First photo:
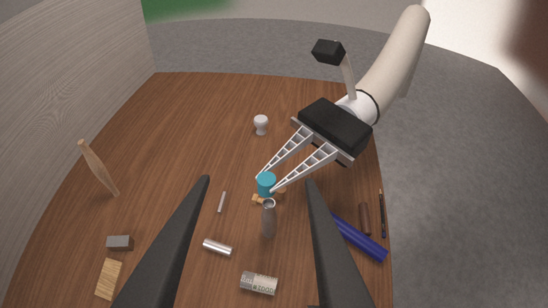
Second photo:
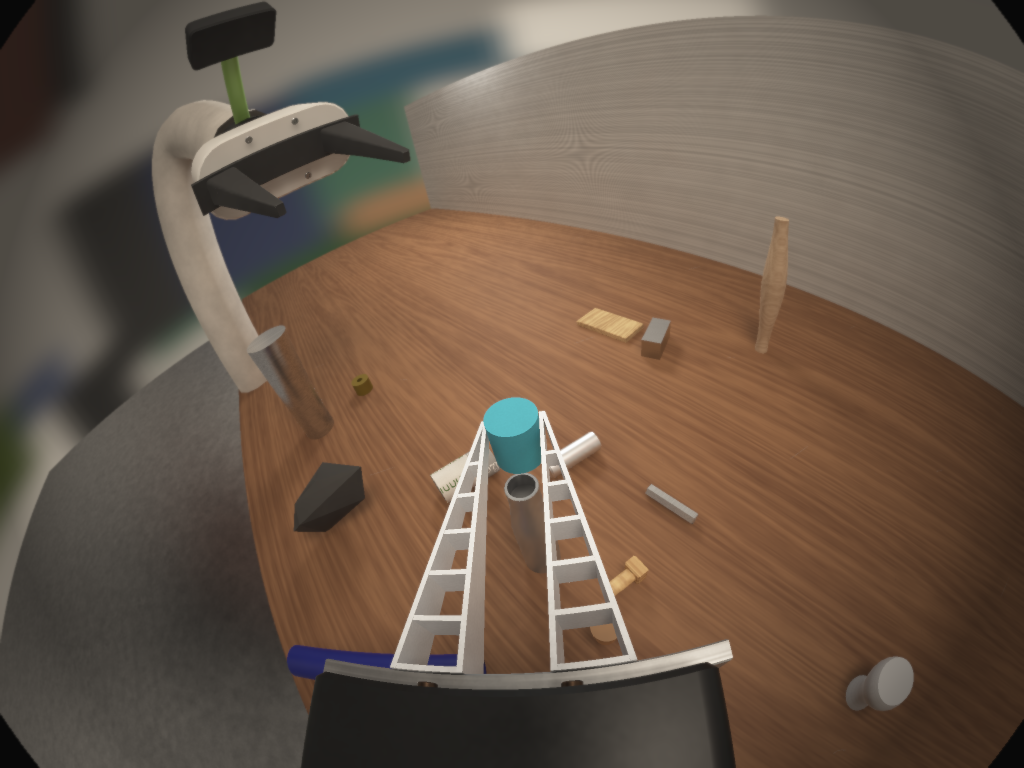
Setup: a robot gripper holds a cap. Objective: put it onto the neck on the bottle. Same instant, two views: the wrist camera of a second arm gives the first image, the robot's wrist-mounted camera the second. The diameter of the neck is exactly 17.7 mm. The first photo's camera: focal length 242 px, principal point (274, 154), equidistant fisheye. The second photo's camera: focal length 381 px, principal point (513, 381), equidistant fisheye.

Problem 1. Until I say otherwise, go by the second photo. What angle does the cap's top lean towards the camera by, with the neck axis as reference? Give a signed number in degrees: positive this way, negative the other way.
0
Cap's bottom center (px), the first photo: (266, 190)
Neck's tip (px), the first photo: (268, 202)
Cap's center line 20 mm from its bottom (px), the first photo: (266, 180)
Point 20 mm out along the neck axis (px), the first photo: (268, 194)
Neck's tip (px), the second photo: (521, 486)
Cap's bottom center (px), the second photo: (520, 454)
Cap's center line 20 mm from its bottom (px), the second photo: (512, 423)
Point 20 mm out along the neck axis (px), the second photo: (514, 461)
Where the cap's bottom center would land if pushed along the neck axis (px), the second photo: (528, 485)
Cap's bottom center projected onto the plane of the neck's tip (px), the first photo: (267, 201)
